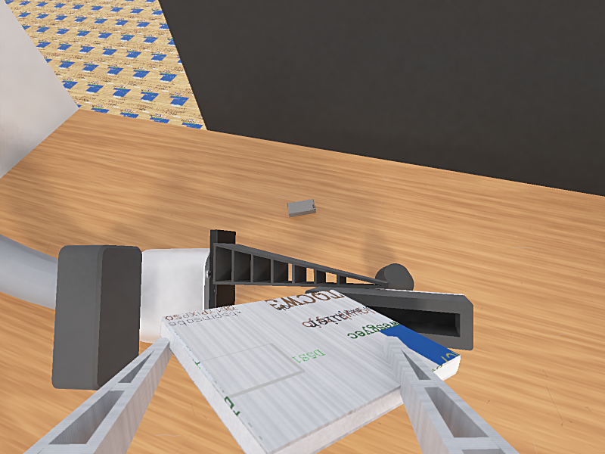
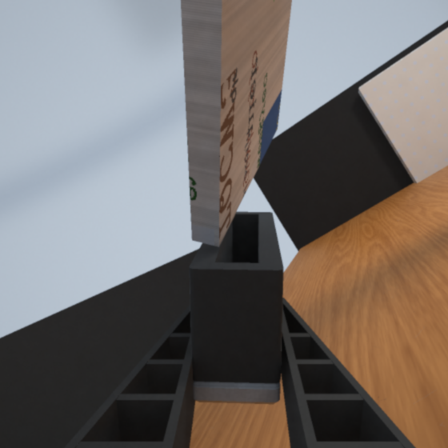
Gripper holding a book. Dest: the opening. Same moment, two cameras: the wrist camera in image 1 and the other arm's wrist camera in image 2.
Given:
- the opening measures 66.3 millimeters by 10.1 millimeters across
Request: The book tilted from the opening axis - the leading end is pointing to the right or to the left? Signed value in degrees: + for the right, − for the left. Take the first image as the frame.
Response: 29.8
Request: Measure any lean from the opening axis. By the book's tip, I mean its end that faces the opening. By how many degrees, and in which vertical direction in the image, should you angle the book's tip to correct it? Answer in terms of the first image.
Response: 2.4° down
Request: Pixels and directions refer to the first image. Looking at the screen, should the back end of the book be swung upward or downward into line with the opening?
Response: upward
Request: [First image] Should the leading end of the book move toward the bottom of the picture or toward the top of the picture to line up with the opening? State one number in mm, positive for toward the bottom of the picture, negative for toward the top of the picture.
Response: 0.2
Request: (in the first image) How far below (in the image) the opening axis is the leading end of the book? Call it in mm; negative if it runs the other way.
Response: -0.2
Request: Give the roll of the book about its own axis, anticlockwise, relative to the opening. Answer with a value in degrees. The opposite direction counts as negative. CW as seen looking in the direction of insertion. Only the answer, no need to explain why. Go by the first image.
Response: -13.7
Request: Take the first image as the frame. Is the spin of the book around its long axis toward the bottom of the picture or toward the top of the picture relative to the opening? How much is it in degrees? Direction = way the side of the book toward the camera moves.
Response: Down, 13.7°
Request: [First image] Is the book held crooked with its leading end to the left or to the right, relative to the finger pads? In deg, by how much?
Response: Right, 51.5°
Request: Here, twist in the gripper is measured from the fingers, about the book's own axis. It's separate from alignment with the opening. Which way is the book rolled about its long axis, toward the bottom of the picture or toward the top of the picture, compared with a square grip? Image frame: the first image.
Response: Down
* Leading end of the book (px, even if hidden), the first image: (385, 324)
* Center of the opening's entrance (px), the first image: (382, 317)
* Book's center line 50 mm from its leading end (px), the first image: (292, 351)
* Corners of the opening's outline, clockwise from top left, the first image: (314, 301), (460, 313), (460, 337), (313, 321)
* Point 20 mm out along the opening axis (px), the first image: (376, 326)
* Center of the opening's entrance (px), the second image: (242, 232)
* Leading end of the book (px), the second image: (241, 176)
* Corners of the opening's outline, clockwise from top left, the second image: (232, 213), (258, 214), (259, 263), (214, 262)
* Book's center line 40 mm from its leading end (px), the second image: (249, 35)
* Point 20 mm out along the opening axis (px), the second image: (242, 164)
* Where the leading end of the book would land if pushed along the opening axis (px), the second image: (241, 230)
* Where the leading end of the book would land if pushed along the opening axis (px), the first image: (389, 317)
